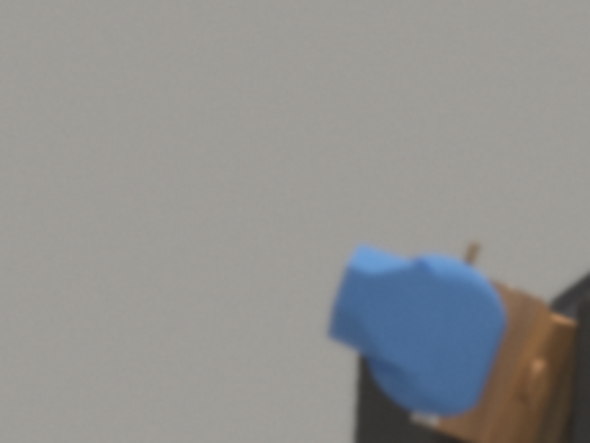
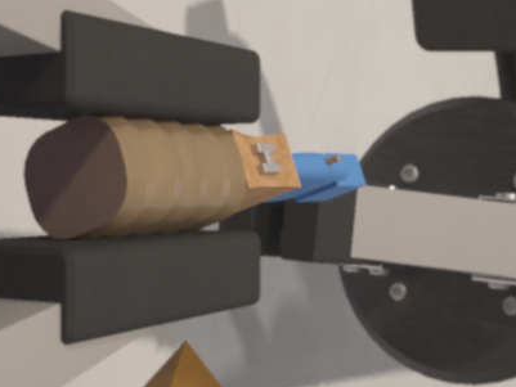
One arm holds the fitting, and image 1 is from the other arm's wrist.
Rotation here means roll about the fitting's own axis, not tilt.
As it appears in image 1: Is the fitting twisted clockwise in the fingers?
yes

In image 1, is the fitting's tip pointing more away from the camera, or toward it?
toward
